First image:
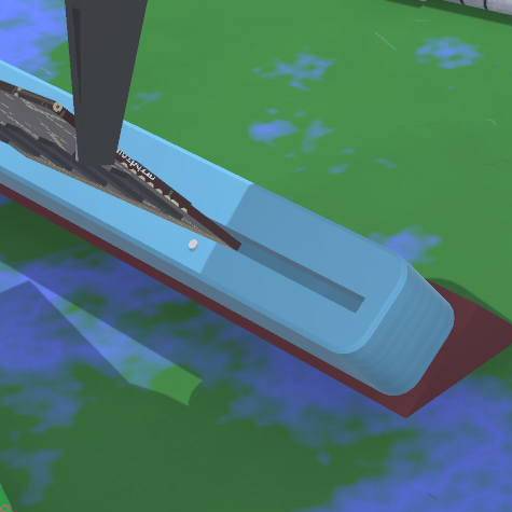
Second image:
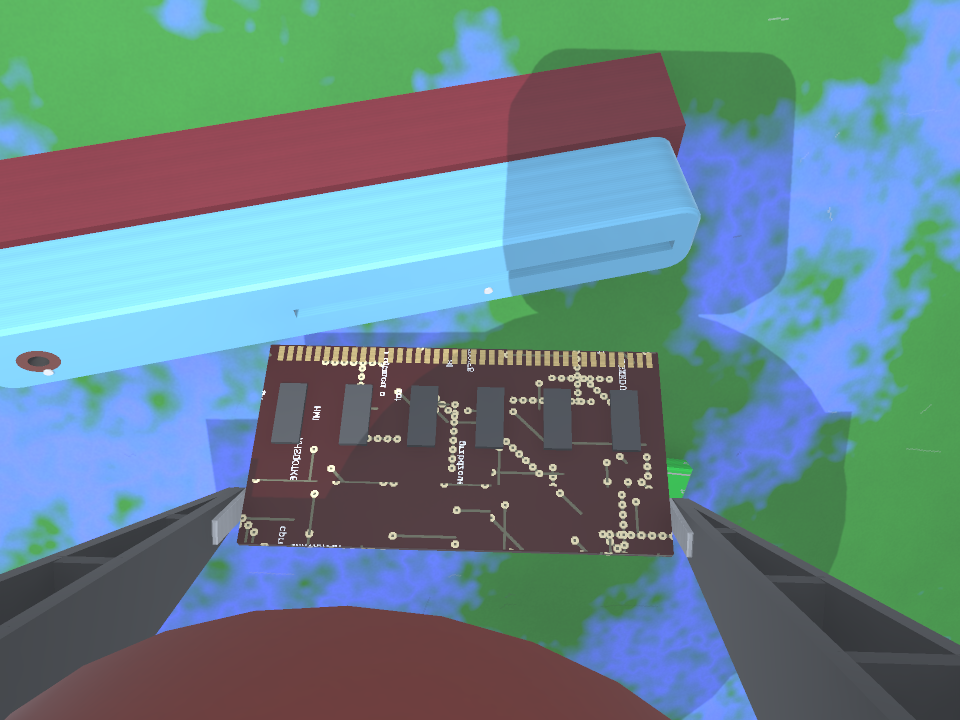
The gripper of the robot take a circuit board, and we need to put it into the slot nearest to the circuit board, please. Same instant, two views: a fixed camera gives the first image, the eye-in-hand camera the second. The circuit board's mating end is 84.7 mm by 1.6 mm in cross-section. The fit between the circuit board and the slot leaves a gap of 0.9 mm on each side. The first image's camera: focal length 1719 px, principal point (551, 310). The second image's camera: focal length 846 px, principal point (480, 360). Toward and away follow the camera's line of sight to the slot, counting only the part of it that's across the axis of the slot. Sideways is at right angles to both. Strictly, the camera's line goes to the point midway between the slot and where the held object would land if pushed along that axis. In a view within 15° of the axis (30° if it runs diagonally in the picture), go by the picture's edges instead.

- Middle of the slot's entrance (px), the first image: (206, 226)
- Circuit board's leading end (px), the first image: (125, 197)
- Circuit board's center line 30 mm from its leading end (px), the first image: (7, 109)
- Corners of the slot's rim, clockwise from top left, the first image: (77, 150), (364, 297), (354, 312), (68, 163)
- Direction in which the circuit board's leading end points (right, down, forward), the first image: [0.54, 0.49, 0.68]
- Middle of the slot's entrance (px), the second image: (488, 278)
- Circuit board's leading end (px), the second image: (463, 349)
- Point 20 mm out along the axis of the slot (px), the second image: (507, 355)
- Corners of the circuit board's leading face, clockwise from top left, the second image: (279, 344), (648, 351), (647, 355), (281, 347)
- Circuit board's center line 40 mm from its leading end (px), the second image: (454, 526)
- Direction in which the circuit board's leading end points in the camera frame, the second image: [0.03, -0.88, 0.48]
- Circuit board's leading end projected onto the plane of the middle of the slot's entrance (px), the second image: (450, 297)
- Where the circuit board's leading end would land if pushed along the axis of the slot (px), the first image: (165, 230)

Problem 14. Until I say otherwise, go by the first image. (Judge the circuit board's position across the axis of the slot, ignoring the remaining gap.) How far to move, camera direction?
8 mm toward the camera.

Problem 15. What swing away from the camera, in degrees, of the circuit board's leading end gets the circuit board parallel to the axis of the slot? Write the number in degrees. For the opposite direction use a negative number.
14

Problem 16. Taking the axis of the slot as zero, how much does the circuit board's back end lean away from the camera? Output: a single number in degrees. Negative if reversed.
14

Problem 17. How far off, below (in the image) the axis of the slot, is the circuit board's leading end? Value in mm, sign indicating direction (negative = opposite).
6

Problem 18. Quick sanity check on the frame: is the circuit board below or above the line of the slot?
Below

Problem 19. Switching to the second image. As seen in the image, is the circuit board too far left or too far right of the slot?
Too far left

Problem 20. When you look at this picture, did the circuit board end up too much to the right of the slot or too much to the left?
left
